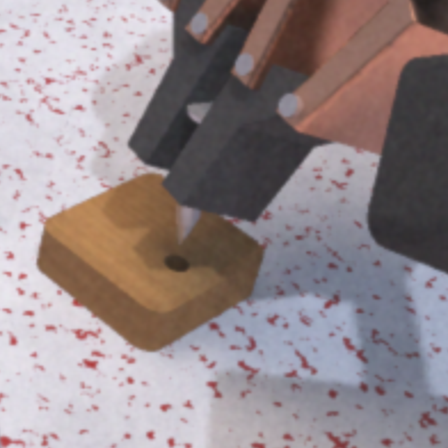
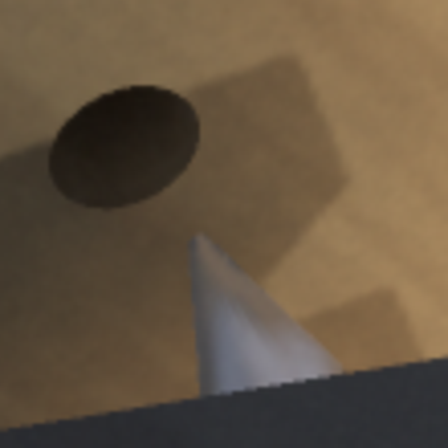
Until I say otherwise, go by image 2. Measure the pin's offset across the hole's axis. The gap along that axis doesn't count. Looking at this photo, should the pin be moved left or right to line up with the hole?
It should be moved left.
